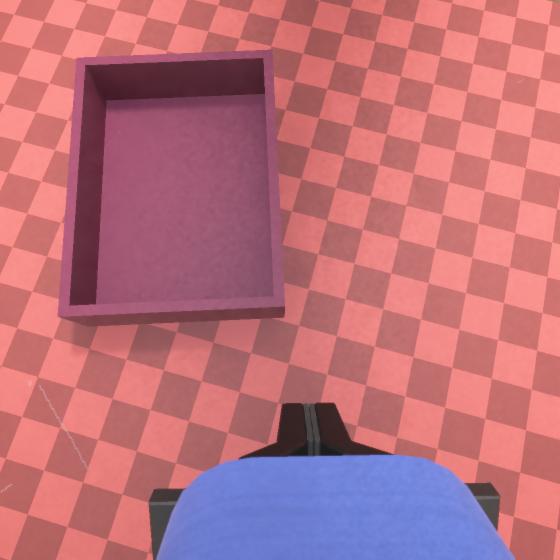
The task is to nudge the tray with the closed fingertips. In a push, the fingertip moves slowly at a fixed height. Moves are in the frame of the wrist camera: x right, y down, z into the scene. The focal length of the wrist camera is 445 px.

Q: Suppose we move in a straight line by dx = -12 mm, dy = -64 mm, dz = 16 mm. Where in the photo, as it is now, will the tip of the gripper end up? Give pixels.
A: [277, 255]

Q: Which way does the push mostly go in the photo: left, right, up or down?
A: up

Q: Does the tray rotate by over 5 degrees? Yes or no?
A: Yes
